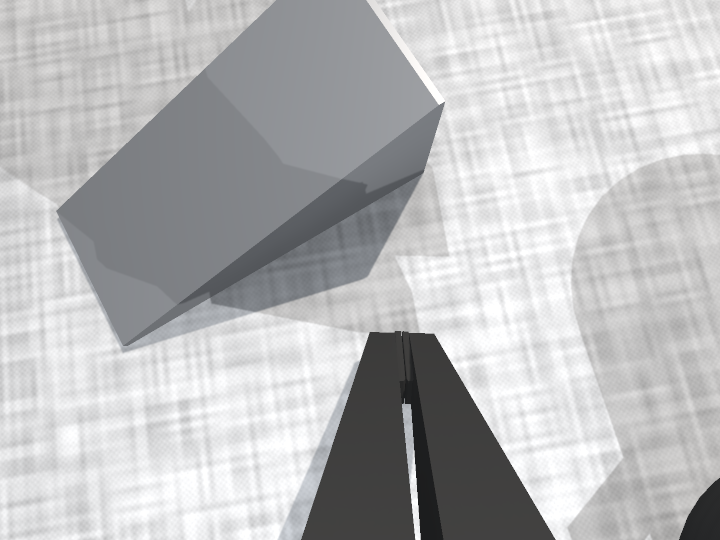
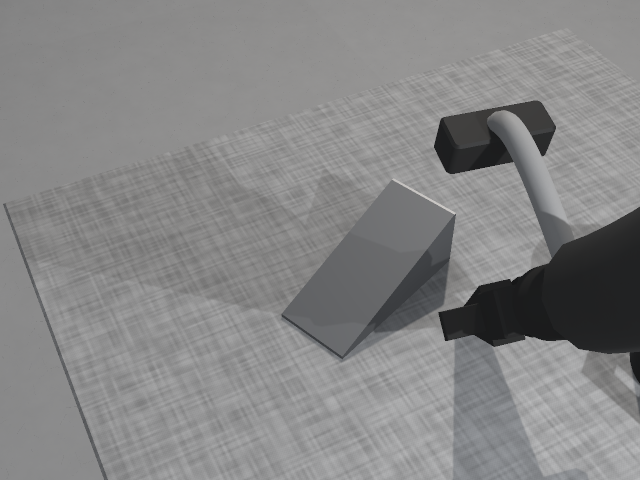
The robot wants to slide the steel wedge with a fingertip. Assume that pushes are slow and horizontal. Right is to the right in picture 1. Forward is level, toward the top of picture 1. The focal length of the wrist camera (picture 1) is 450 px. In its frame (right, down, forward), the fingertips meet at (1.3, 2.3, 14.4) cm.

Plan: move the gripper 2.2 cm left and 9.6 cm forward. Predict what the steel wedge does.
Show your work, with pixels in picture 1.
The push goes from (400, 342) to (336, 70).
In picture 1, it goes mostly up.
The center of mass is at (275, 149). Projected to the push's height, it's at (280, 159).
The push's line passes right of the center of mass.
Pushing up, right of the center of mass, turns it counterclockwise.
Answer: It slides, and turns counterclockwise by about 40° (seen from above).
